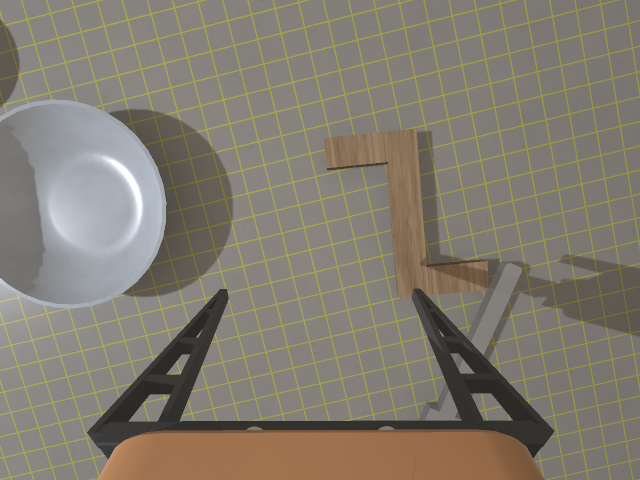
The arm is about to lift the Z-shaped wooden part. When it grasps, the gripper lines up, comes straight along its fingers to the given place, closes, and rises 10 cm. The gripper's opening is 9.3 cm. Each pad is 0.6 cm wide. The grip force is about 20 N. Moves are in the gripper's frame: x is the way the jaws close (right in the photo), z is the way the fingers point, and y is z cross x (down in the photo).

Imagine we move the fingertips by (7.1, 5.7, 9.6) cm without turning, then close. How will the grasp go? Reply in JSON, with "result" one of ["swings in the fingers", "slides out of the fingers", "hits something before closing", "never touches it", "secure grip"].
{"result": "hits something before closing"}

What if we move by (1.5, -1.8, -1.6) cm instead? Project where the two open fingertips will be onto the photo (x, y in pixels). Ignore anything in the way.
(246, 284) and (465, 283)

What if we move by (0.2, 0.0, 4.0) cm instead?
(249, 252) and (397, 251)

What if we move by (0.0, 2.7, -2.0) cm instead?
(225, 364) and (415, 364)

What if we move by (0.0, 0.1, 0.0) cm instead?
(227, 295) and (411, 295)
